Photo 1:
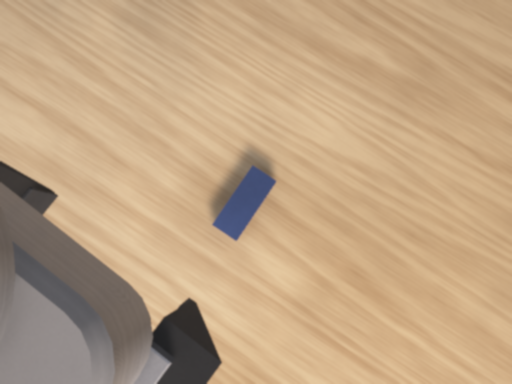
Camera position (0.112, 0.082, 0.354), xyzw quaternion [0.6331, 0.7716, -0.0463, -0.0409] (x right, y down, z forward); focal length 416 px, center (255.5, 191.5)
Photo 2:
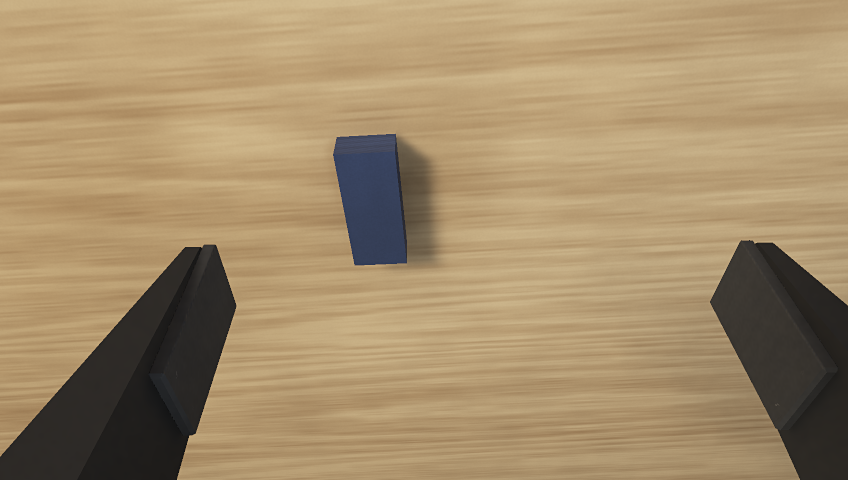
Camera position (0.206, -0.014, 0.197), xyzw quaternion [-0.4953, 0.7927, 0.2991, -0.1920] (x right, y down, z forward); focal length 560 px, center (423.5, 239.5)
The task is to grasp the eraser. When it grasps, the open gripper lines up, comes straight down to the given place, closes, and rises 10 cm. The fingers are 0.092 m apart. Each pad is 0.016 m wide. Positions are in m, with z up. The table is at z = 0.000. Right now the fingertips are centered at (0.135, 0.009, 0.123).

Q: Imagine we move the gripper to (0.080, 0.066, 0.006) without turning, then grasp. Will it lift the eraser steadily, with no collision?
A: Yes.

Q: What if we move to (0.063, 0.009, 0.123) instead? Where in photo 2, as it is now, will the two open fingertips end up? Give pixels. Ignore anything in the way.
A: (405, 449) and (754, 446)

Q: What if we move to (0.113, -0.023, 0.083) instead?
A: (428, 177) and (801, 175)

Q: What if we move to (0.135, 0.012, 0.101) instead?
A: (240, 207) and (663, 204)

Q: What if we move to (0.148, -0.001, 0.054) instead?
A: (292, 40) and (648, 38)
